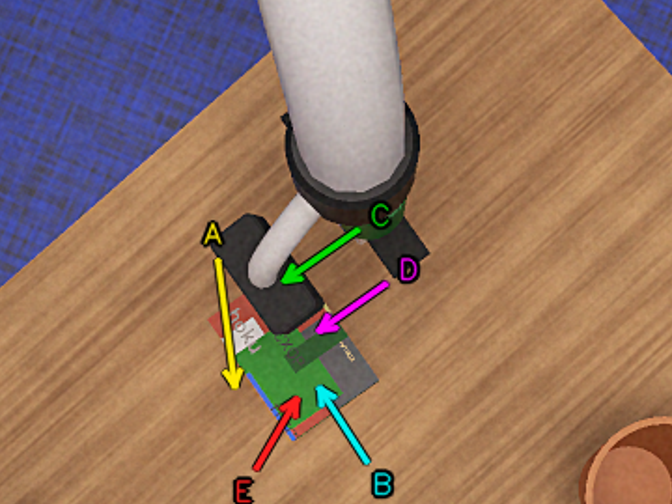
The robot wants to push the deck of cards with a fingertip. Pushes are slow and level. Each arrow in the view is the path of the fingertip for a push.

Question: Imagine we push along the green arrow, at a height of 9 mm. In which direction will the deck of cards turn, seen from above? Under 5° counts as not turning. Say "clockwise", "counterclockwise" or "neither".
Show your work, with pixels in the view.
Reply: The push goes from (357, 230) to (284, 280).
In the view, it goes mostly left.
The center of mass is at (294, 350).
The push's line passes above the center of mass.
Pushing left, above the center of mass, turns it counterclockwise.
Answer: counterclockwise
